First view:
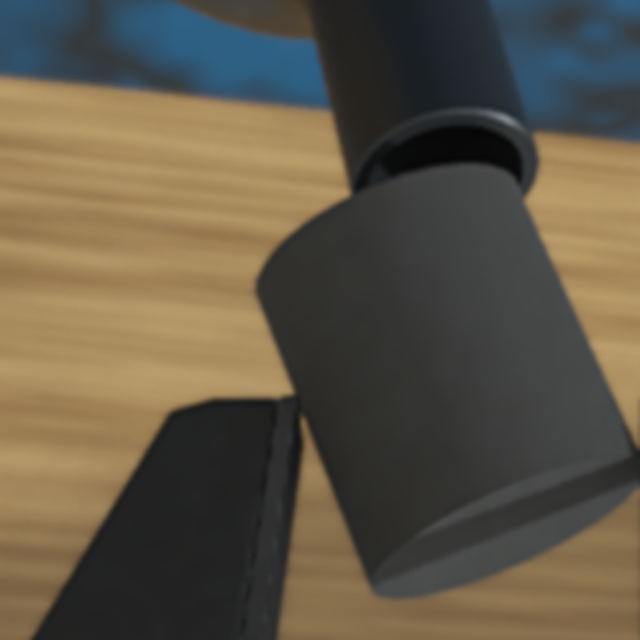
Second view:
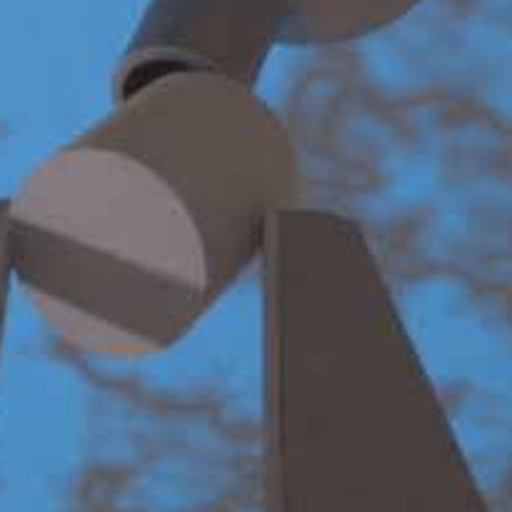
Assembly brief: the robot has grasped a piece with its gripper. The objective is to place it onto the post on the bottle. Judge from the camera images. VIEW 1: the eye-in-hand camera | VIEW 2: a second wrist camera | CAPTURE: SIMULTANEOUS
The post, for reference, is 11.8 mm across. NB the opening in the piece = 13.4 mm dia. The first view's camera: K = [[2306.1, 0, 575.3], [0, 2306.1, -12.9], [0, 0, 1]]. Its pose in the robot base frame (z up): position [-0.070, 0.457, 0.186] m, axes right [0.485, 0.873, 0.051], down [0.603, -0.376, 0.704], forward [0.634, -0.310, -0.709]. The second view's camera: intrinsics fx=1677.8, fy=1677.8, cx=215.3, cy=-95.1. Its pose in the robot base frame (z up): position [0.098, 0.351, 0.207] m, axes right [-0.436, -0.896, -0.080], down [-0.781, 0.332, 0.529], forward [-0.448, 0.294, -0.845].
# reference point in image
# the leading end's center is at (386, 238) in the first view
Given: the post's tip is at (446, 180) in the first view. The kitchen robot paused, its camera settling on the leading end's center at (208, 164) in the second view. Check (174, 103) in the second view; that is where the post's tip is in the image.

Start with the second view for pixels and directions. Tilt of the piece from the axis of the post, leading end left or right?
Right
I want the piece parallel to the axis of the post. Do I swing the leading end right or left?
Left
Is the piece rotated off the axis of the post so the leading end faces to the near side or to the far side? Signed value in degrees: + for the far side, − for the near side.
14.4
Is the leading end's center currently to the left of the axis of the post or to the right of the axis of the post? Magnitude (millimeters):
4.7 mm right
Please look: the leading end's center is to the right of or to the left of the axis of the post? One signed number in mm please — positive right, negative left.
4.7
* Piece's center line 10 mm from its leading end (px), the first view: (450, 389)
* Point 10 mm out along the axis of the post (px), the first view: (480, 305)
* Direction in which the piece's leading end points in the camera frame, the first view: [-0.40, -0.81, 0.44]
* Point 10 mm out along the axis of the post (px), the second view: (139, 180)
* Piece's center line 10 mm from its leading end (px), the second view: (156, 210)
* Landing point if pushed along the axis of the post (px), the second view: (224, 127)
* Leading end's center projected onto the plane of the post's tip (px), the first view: (372, 177)
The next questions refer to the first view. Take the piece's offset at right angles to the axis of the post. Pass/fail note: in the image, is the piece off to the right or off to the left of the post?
Off to the left
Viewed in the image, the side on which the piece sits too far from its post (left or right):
Left
